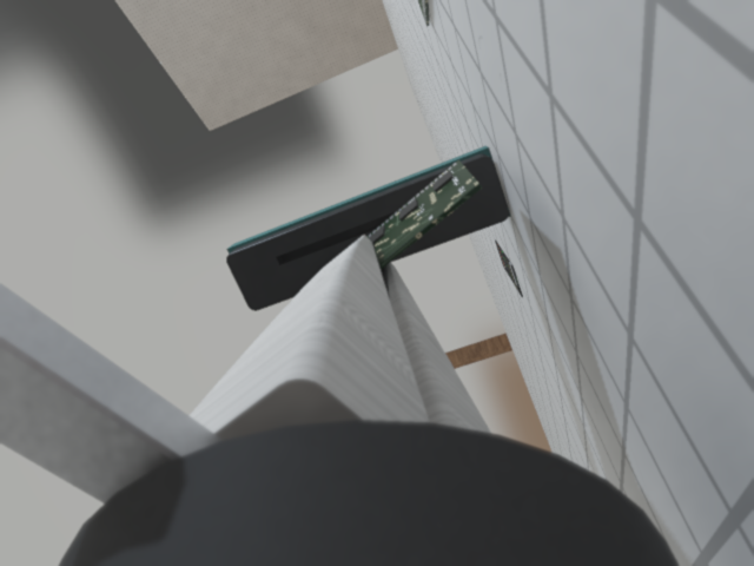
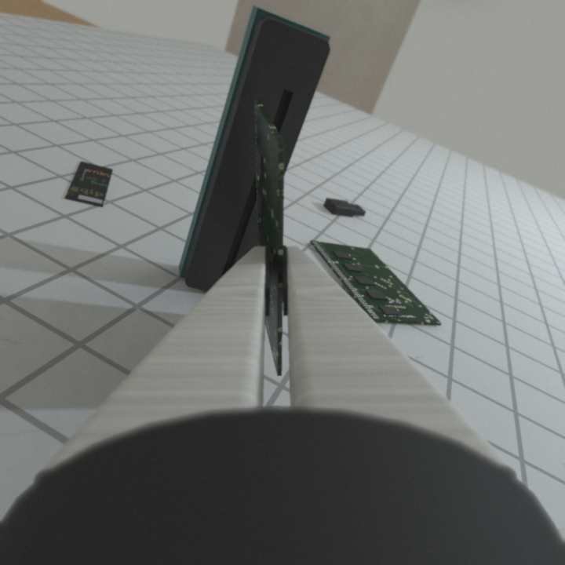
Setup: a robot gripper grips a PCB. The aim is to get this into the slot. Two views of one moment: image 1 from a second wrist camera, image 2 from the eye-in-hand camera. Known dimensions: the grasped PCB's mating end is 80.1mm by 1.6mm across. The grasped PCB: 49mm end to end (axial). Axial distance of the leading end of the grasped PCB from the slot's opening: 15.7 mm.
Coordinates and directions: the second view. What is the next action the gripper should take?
Roll the PCB 19.5° clockwise, as seen from its tail end. Then guide it straight in.
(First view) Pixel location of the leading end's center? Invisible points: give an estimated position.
[371, 235]
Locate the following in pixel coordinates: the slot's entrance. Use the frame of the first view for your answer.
[372, 225]
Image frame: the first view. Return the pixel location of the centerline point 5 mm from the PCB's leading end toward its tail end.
[371, 239]
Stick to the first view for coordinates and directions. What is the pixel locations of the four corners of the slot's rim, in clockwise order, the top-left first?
[275, 256], [473, 182], [476, 191], [279, 265]
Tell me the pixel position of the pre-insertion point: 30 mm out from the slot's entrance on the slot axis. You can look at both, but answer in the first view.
[367, 243]
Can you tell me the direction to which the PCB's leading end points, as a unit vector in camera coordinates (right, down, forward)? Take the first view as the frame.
[0.04, -0.34, 0.94]
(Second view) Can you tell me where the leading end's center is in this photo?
[258, 209]
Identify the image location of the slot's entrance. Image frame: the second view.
[254, 192]
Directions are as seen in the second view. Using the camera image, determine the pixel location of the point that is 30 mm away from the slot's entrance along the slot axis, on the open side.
[267, 226]
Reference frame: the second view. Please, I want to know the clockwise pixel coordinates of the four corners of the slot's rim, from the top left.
[284, 89], [293, 92], [229, 277], [221, 275]
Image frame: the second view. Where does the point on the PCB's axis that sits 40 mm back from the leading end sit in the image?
[275, 263]
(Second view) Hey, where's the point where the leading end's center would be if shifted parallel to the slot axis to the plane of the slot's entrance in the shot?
[252, 192]
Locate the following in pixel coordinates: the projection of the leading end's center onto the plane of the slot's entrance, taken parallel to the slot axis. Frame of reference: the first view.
[374, 226]
